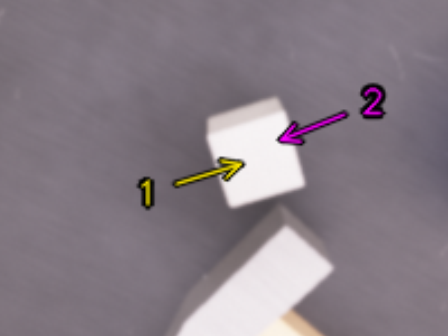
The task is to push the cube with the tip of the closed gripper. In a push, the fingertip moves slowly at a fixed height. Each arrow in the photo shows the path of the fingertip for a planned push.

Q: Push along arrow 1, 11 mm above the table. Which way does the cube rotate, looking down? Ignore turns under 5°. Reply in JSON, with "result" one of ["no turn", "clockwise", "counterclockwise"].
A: {"result": "counterclockwise"}
